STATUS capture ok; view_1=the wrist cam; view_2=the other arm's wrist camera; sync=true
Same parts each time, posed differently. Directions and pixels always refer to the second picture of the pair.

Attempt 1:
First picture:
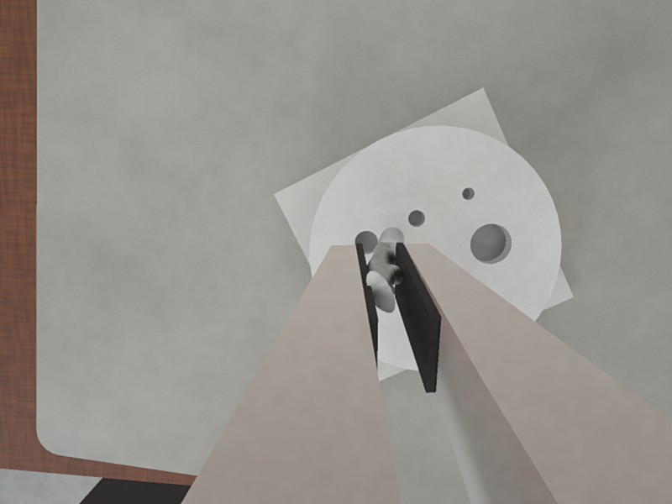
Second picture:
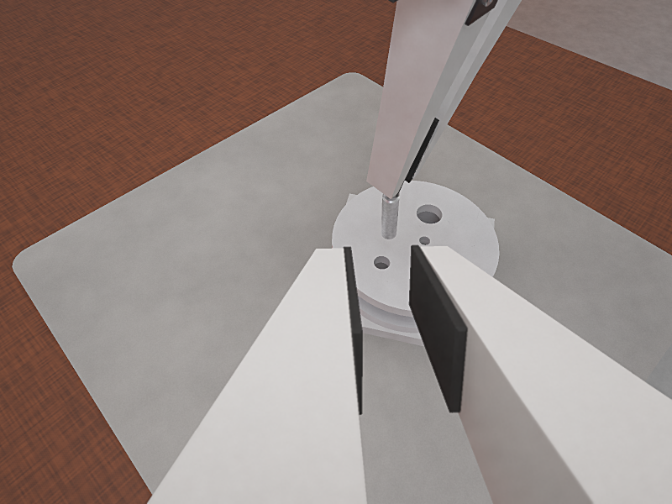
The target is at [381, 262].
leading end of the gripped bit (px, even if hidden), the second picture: [388, 233]

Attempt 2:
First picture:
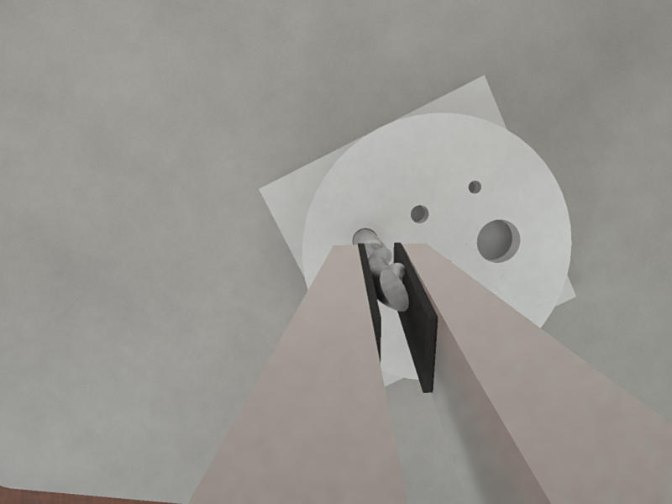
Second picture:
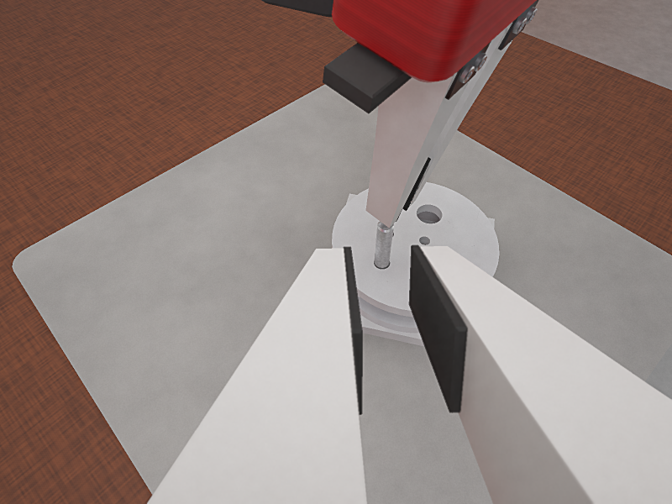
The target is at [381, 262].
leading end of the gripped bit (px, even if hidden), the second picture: [381, 262]

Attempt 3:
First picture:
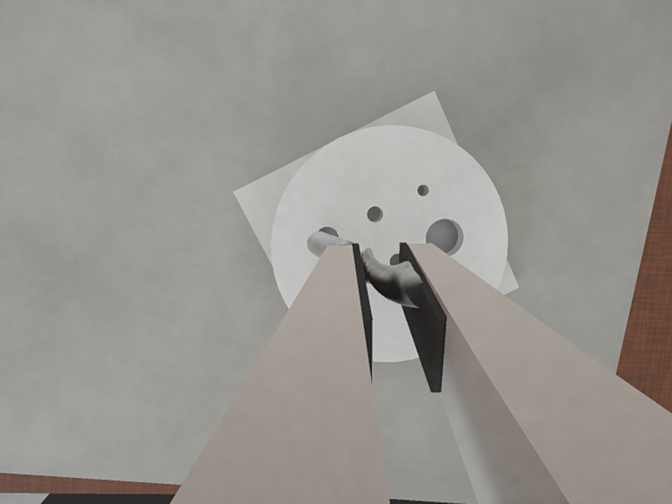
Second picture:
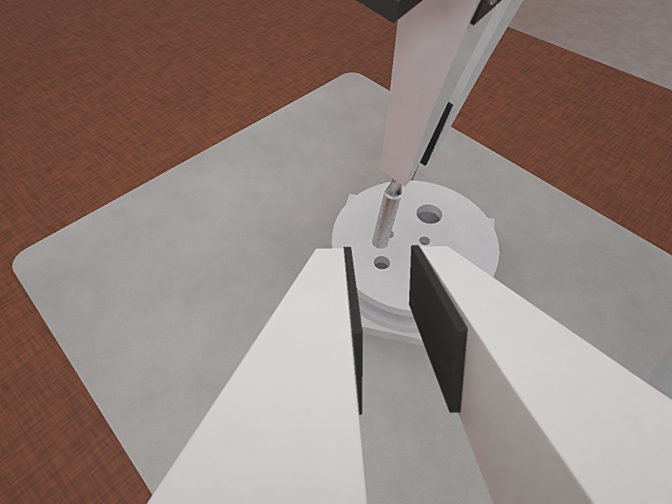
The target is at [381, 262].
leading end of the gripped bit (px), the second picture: [379, 244]

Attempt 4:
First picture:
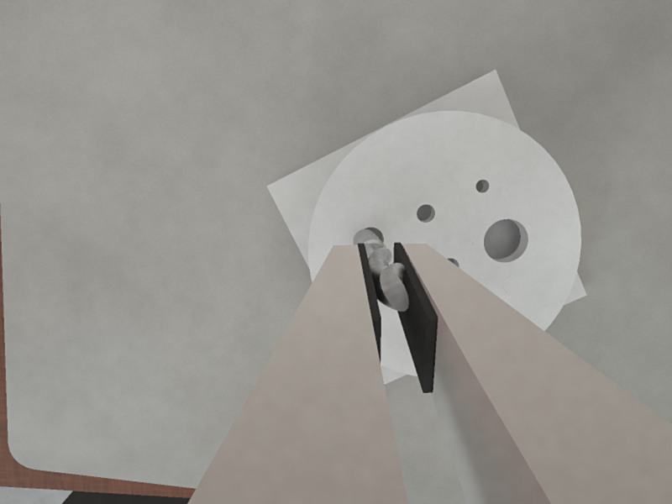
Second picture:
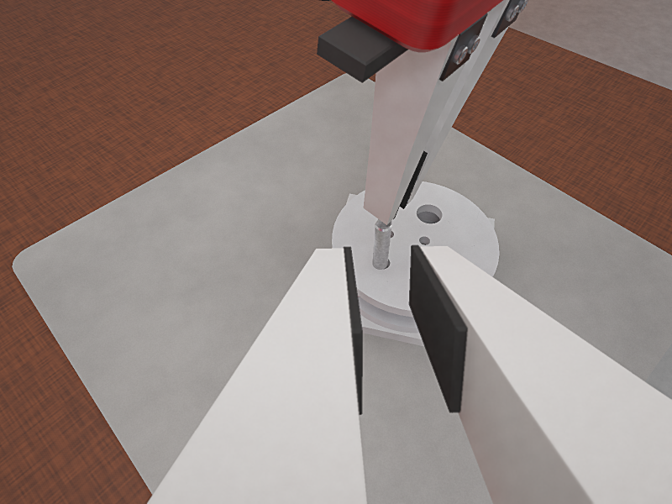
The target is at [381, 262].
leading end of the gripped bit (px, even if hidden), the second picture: [379, 264]

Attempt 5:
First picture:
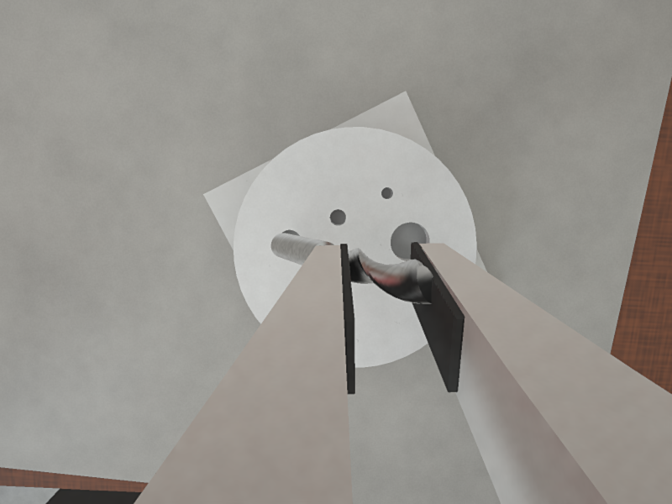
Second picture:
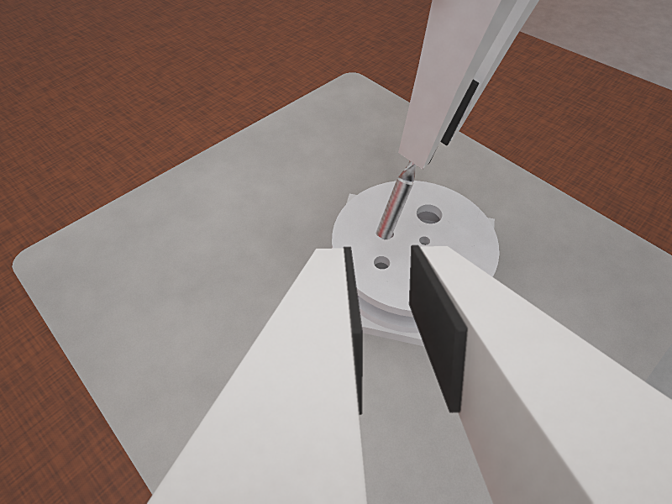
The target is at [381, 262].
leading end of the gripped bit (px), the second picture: [382, 236]

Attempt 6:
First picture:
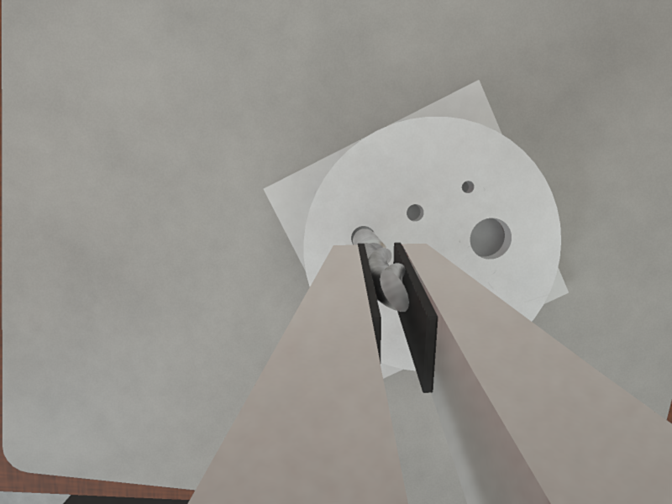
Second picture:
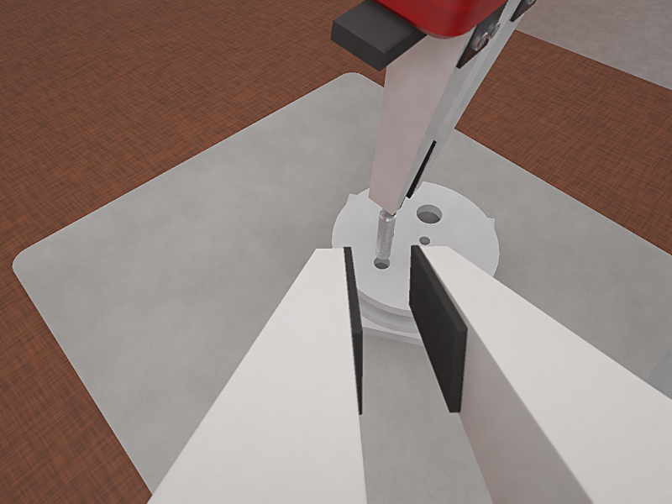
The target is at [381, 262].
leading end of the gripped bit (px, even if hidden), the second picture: [382, 254]
